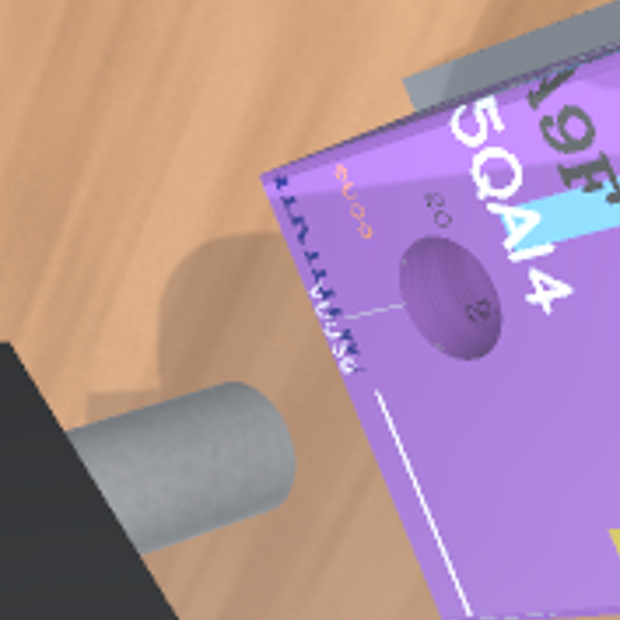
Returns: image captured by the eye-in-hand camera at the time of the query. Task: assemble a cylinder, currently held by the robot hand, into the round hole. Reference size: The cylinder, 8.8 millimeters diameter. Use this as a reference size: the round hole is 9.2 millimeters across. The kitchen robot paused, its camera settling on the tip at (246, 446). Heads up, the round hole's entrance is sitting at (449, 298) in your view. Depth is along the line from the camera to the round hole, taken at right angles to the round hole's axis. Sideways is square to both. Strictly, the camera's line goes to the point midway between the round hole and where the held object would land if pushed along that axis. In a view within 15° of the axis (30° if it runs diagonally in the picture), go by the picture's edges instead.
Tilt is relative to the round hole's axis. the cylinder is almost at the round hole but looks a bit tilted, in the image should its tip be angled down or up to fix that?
its tip should be angled up.
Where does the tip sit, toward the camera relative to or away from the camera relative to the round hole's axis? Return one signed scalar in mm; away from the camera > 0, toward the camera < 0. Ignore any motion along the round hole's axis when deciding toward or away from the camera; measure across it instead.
2
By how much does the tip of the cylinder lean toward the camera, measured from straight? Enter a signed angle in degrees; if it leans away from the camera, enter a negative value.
-5°
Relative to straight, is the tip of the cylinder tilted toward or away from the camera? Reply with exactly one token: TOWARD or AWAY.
AWAY
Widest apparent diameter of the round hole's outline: 134 px
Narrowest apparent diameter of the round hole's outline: 89 px
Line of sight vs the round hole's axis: 47 deg
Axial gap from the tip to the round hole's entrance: 21 mm
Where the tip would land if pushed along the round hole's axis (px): (450, 348)
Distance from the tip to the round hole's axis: 4 mm
